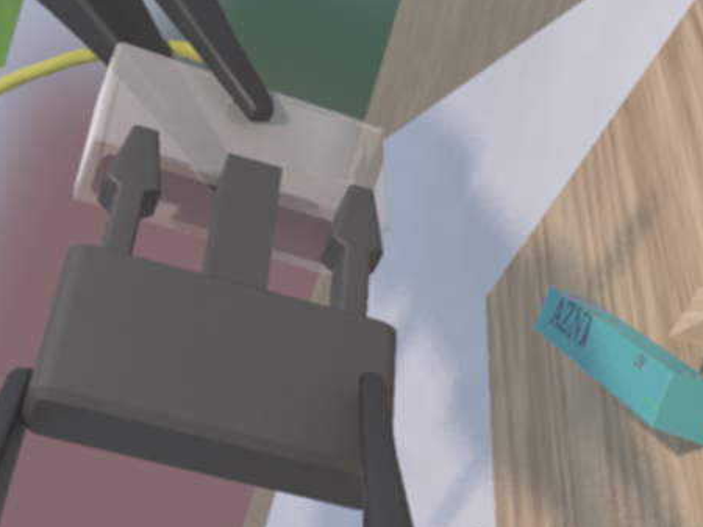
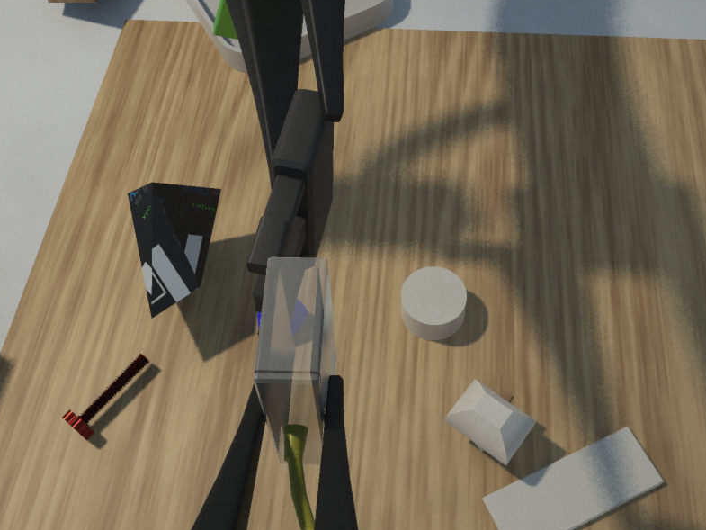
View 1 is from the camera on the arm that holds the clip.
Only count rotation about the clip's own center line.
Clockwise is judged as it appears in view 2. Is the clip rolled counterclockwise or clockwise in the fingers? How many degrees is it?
counterclockwise, 17°
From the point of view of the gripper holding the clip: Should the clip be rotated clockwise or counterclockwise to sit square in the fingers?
counterclockwise
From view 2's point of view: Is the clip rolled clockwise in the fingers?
no
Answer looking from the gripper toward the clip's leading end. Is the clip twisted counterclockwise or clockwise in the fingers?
clockwise
